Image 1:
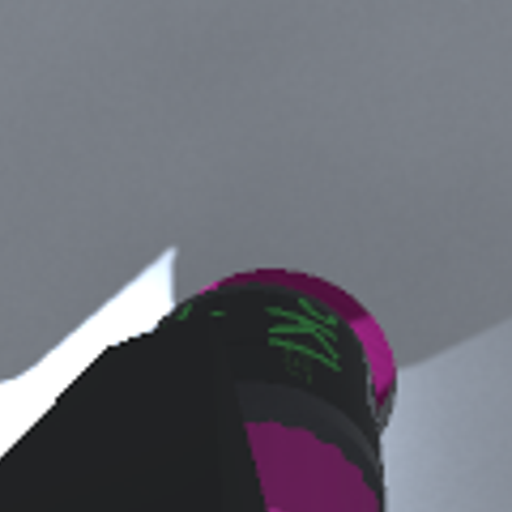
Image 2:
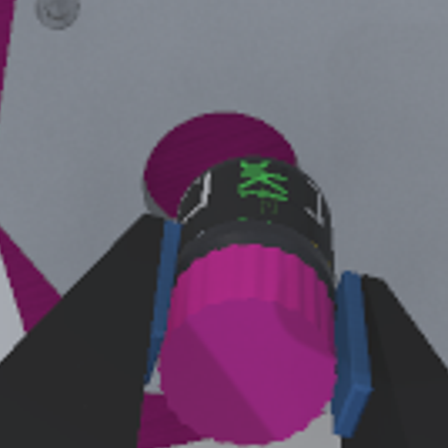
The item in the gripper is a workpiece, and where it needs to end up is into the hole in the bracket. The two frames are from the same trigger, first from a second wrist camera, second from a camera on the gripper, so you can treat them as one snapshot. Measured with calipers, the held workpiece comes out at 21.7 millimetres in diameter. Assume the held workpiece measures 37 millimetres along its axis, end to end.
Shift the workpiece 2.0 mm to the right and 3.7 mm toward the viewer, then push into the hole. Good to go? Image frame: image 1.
Not yet. That move goes the wrong way. Tilt the workpiece's rear end 4 degrees to the left and 4 degrees toward the viewer, pivoting on its leading end. Move the workpiece 2.0 mm to the right and 3.7 mm away from the viewer. Then guide it straight in.
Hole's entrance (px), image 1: [274, 382]
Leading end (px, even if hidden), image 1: [252, 380]
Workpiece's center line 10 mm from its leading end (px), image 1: [251, 437]
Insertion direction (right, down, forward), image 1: [0.08, -0.37, 0.93]
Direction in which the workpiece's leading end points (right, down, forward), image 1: [0.02, -0.44, 0.90]
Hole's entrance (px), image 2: [222, 184]
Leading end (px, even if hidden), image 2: [254, 218]
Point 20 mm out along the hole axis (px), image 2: [230, 253]
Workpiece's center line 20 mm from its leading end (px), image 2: [250, 295]
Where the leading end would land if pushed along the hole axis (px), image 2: [249, 191]
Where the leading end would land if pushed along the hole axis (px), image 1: [259, 344]
